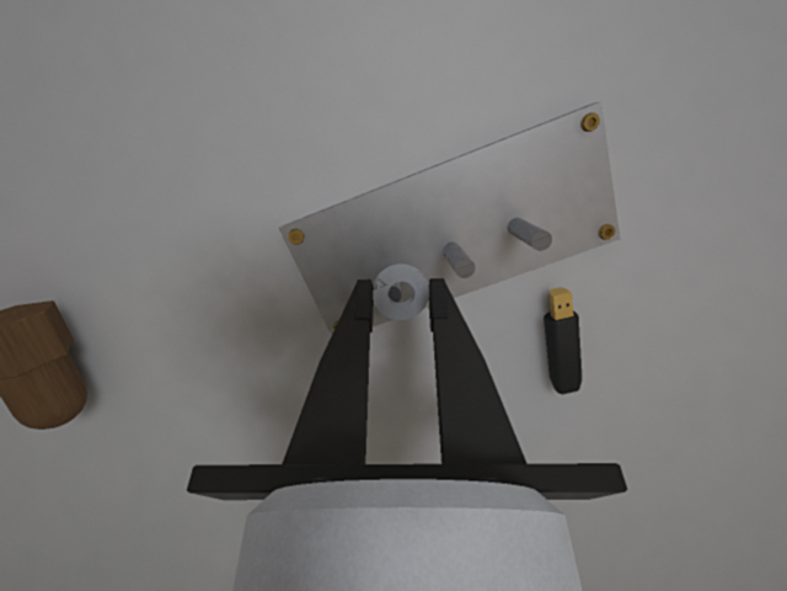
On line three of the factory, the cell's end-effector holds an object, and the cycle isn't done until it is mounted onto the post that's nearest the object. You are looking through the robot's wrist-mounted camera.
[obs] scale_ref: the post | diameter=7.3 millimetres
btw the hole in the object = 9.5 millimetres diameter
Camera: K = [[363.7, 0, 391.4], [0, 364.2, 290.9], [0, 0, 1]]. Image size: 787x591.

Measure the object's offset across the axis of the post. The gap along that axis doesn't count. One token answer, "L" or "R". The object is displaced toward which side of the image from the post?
R

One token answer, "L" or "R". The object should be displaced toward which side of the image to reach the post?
L

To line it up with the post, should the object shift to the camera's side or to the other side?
the other side
